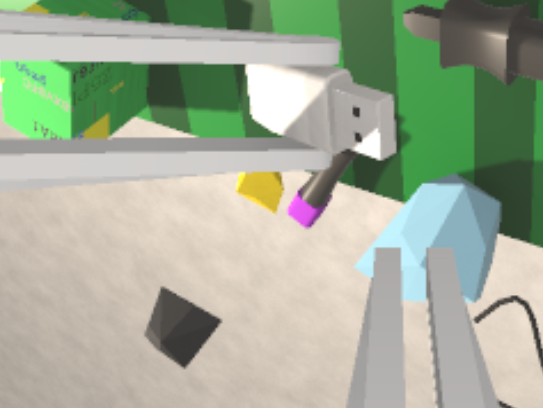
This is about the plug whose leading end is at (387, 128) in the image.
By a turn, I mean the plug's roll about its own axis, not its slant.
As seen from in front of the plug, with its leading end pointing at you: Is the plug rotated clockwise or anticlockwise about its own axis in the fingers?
anticlockwise
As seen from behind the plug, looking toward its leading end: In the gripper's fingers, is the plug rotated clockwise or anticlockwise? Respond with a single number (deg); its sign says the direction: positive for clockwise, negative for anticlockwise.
13
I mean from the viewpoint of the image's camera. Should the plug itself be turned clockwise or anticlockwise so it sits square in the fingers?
clockwise
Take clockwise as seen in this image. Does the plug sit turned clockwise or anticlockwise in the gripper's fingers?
anticlockwise
